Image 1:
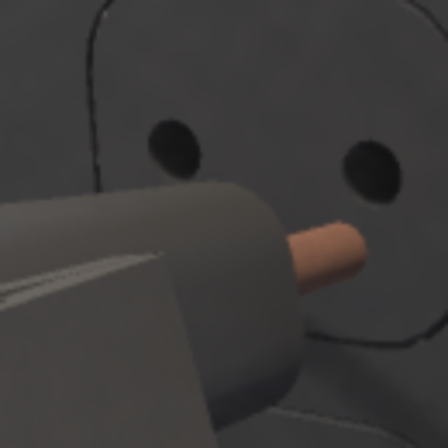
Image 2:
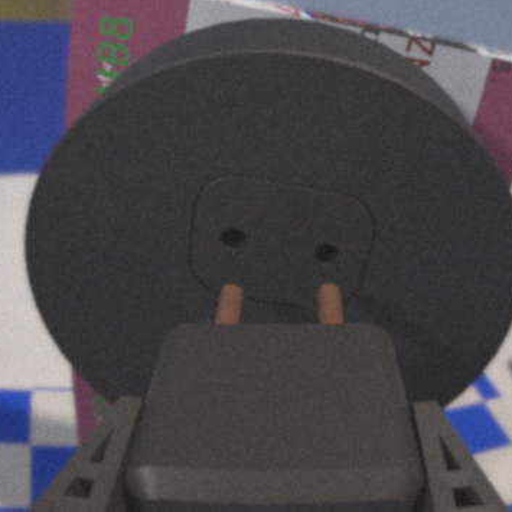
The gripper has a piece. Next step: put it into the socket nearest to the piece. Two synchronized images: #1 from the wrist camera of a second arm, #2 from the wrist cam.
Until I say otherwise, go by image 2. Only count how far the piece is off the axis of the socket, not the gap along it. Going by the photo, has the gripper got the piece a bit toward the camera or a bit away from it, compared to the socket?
A bit away from the camera, 6.4 mm.
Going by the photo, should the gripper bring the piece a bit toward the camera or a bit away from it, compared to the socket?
A bit toward the camera, 6.4 mm.
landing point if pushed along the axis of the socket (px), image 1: [285, 239]
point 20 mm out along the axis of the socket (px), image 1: [116, 218]
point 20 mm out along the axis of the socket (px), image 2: [276, 310]
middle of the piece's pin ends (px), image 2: [280, 292]
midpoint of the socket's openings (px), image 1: [269, 162]
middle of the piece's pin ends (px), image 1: [242, 258]
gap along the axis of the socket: 6.4 mm
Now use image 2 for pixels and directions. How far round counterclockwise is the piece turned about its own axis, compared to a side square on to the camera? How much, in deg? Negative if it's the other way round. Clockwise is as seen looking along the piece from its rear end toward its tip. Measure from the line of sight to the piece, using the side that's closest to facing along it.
3.4
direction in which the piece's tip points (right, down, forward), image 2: [-0.06, -0.28, 0.96]
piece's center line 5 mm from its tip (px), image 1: [205, 269]
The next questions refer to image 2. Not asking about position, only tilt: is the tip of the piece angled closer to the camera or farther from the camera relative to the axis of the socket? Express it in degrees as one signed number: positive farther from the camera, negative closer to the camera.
5.2
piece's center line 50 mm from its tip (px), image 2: [274, 492]
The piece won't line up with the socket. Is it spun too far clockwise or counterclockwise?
It's spun 11.1° too far counterclockwise.
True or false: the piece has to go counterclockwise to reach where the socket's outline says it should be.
False.
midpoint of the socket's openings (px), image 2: [280, 247]
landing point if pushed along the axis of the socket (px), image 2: [281, 273]
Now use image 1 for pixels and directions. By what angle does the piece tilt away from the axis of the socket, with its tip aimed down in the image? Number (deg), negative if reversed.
4.8
